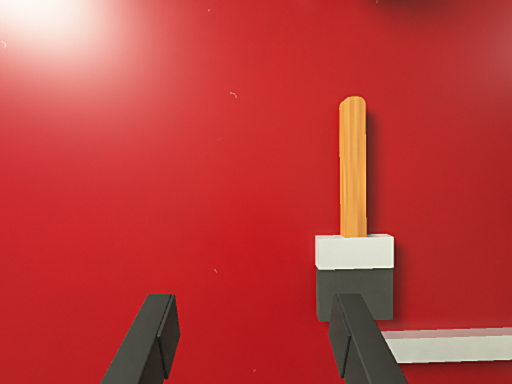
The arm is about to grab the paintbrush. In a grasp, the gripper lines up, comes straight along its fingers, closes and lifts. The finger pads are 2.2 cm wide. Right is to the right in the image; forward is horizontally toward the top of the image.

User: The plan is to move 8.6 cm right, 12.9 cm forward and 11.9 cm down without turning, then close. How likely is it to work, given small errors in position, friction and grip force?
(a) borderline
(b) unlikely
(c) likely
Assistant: a
